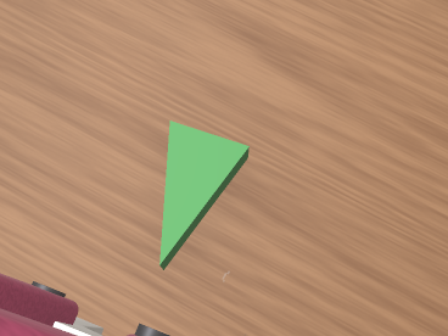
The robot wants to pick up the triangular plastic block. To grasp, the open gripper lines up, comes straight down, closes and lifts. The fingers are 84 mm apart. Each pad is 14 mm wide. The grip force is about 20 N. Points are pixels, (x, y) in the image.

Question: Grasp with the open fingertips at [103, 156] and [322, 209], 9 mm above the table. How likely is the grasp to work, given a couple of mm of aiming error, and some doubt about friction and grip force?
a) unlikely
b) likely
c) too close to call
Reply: b
